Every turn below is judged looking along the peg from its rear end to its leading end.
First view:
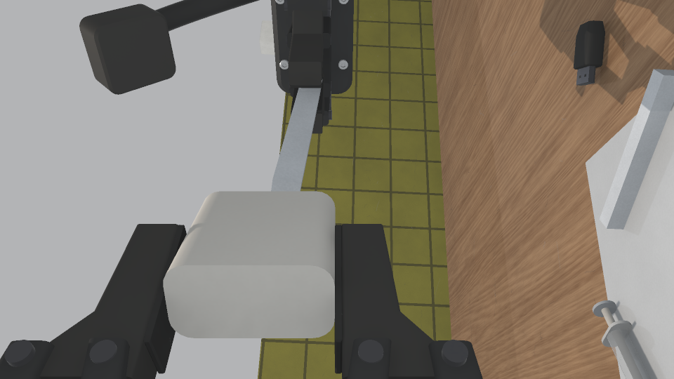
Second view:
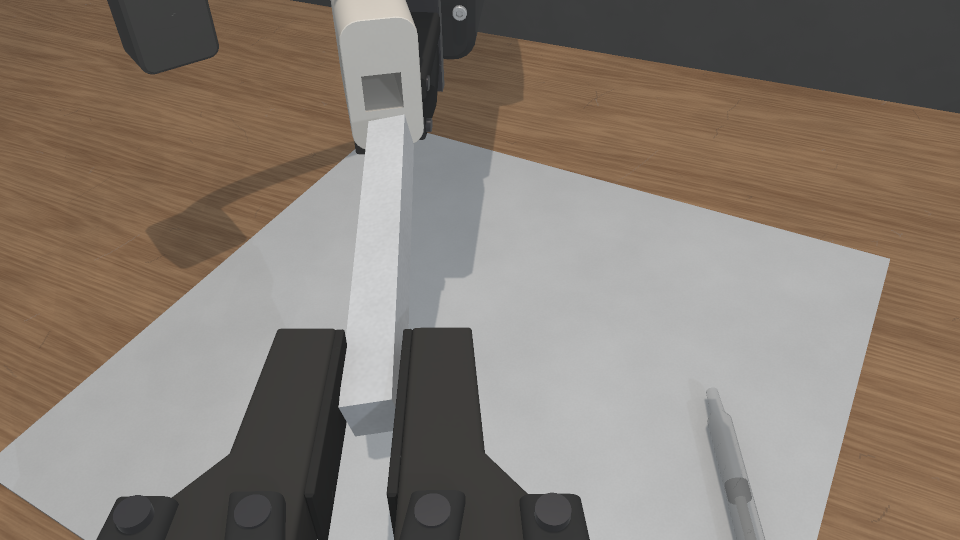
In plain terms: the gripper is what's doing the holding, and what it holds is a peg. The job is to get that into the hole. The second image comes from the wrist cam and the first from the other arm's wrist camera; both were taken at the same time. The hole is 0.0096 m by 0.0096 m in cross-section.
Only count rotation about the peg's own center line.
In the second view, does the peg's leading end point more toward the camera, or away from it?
away
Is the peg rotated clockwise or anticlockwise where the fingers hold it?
anticlockwise
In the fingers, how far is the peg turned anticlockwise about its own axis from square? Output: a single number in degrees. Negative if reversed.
+10
